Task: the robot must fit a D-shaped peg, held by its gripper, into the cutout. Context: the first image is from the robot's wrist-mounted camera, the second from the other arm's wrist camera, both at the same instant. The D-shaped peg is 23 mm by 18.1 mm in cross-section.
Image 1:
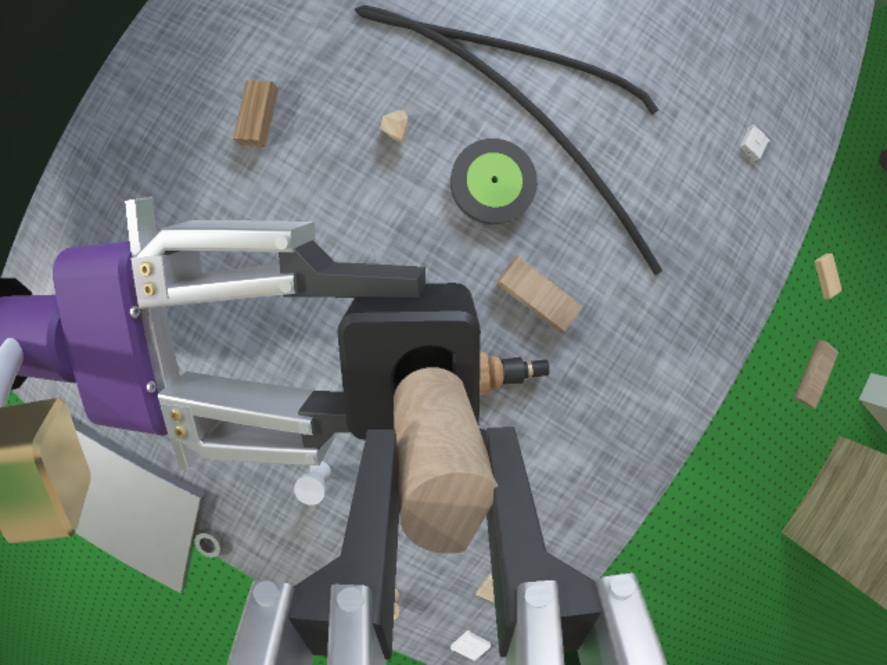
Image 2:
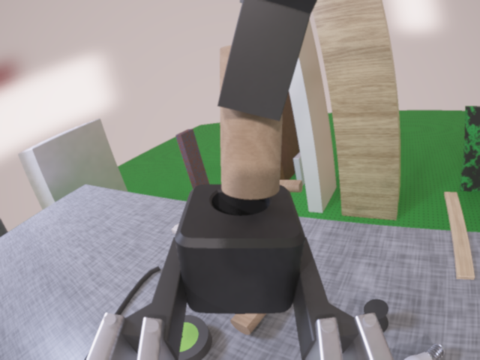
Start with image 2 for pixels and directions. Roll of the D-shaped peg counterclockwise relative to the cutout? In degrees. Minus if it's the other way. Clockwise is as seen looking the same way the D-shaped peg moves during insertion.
-23
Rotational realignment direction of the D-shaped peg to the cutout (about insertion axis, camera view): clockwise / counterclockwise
counterclockwise
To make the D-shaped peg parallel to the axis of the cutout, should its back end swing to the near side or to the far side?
near side
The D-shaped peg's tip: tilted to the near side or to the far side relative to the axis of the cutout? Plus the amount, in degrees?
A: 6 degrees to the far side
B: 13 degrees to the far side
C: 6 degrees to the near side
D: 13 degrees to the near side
C
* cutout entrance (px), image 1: (431, 383)
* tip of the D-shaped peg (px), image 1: (431, 402)
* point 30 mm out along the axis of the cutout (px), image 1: (429, 433)
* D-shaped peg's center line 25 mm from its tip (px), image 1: (439, 445)
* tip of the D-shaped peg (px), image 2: (250, 187)
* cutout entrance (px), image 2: (240, 198)
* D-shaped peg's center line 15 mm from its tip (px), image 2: (250, 150)
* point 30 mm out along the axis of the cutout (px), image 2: (240, 126)
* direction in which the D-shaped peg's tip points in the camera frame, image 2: [0.00, 0.95, 0.33]
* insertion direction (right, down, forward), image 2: [0.00, 0.91, 0.42]
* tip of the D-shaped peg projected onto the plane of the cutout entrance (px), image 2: (250, 198)
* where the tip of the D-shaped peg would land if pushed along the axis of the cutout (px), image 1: (431, 394)
